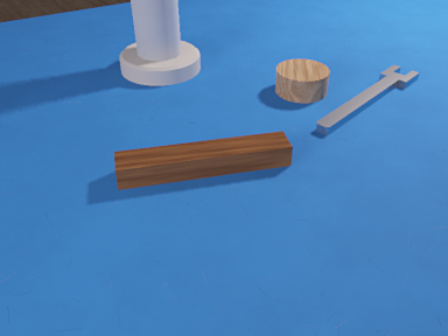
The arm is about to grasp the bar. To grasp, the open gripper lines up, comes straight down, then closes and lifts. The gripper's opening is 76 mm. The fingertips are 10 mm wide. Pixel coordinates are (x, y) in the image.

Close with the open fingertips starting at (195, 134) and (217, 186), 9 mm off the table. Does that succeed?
Yes
